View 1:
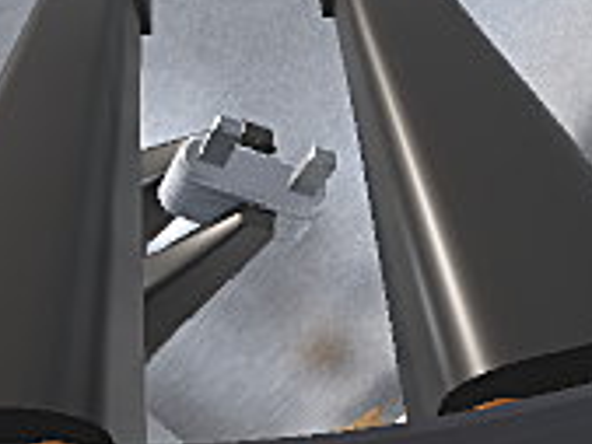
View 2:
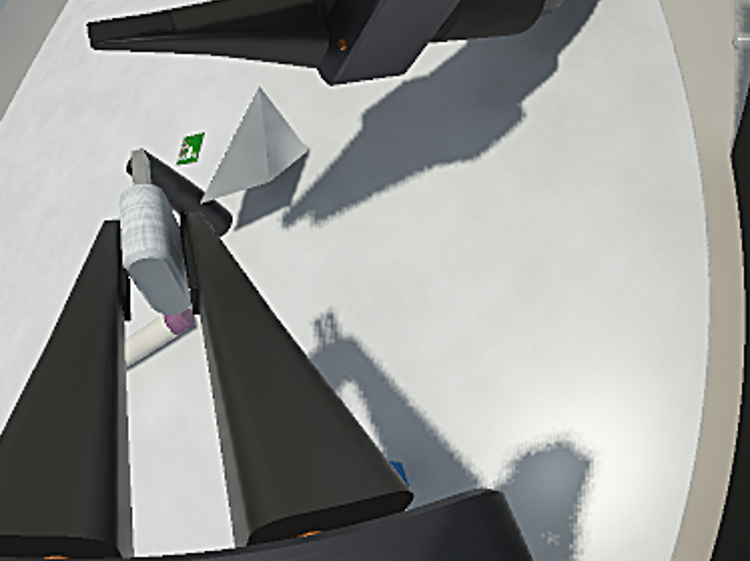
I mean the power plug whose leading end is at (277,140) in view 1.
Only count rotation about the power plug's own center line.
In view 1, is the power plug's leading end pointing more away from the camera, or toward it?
toward

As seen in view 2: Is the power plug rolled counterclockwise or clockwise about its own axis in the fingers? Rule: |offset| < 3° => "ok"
counterclockwise

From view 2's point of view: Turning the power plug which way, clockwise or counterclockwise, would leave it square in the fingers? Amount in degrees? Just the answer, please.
13° clockwise

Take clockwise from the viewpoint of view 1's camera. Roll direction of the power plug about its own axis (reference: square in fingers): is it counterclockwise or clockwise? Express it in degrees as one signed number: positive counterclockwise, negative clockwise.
-13

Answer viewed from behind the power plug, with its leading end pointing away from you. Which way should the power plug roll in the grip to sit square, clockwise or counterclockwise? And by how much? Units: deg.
13° clockwise
